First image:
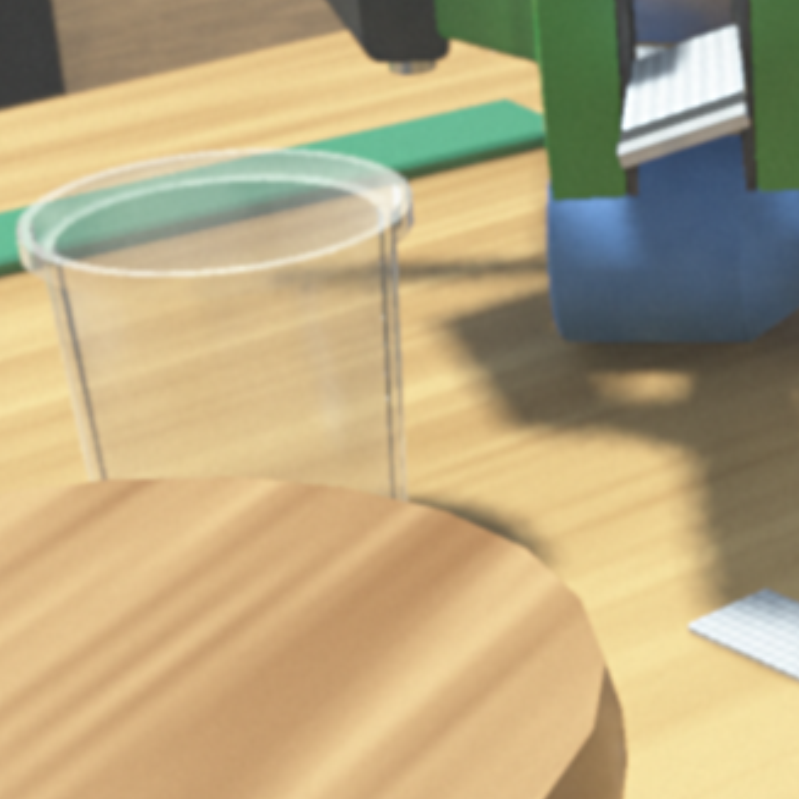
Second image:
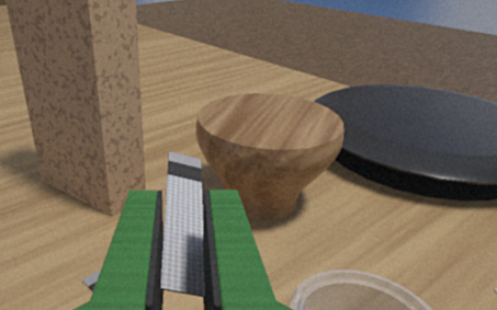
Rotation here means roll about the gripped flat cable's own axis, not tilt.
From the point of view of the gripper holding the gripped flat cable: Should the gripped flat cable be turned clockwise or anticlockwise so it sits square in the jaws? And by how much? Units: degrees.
16 deg anticlockwise
